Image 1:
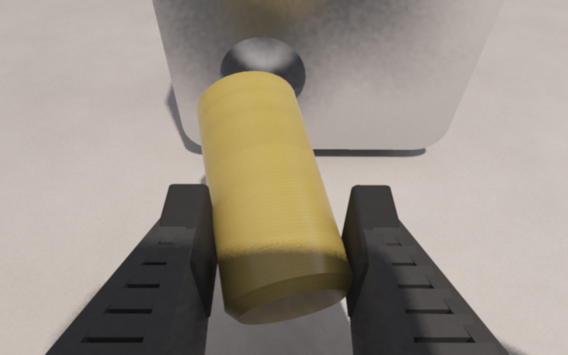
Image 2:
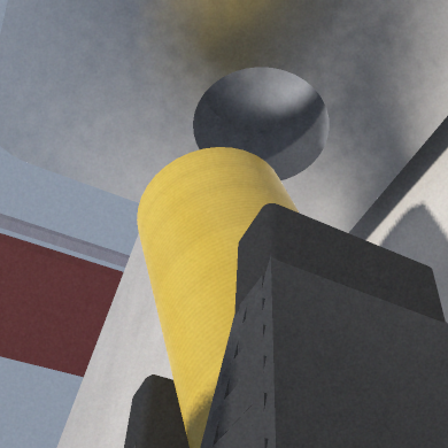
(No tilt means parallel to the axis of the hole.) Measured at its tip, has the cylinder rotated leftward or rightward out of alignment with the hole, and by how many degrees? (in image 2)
Leftward, 15.2°
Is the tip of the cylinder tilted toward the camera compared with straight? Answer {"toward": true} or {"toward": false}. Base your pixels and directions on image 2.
{"toward": false}
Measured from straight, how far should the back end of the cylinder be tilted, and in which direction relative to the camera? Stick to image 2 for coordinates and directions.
7.2°, away from the camera
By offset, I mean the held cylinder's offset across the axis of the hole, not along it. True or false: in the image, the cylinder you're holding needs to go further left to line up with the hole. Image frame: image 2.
False
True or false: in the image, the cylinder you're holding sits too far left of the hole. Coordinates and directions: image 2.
True
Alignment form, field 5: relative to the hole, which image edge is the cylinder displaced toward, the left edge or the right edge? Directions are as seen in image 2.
Left edge
